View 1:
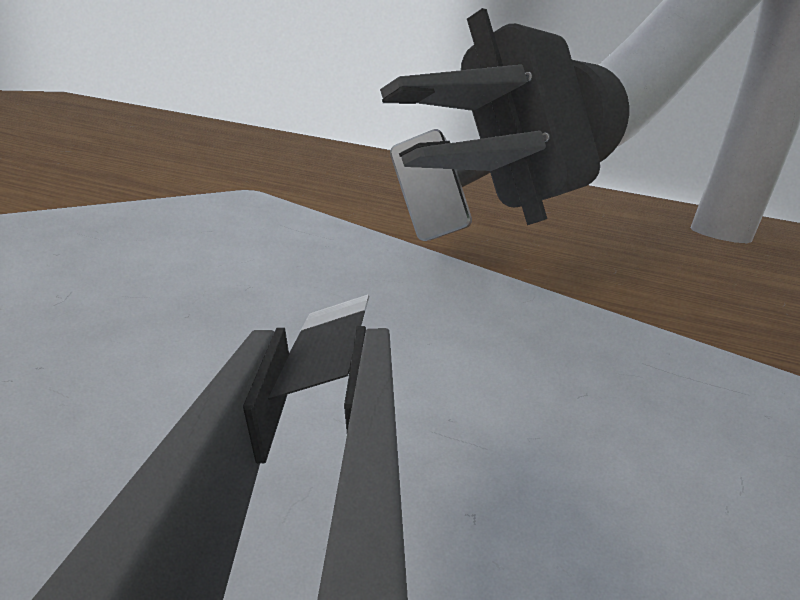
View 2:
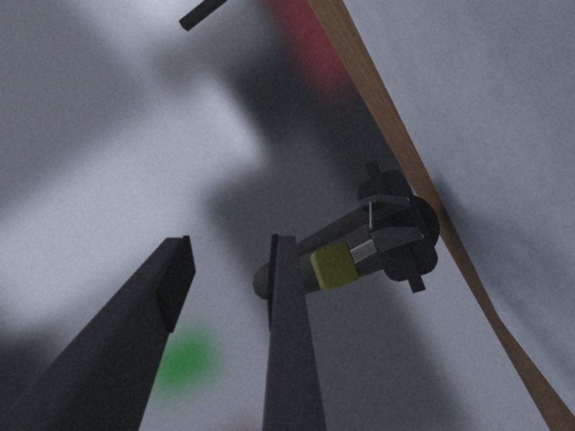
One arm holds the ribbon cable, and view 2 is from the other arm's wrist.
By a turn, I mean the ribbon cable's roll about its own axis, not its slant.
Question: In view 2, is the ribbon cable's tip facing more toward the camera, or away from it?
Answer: Toward

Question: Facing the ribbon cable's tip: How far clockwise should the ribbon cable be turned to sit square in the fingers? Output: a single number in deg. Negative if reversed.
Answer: -18

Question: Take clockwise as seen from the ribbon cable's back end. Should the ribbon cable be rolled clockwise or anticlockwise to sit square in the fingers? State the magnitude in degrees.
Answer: 18° clockwise
